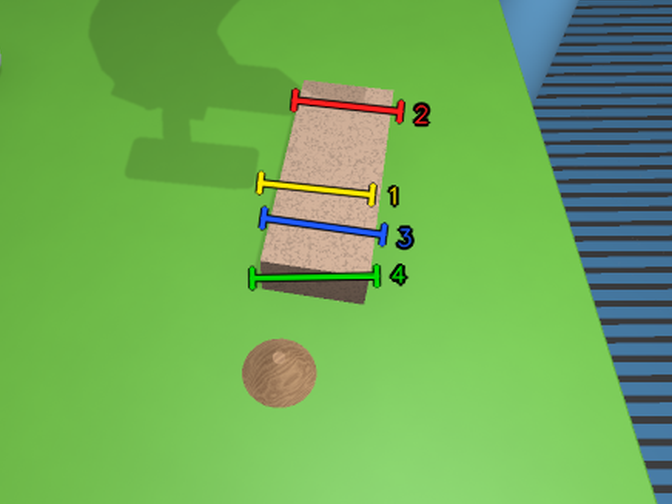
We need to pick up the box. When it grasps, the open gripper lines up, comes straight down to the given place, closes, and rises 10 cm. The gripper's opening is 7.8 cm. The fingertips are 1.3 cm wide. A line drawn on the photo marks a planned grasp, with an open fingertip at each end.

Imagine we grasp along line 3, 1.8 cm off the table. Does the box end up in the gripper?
Yes
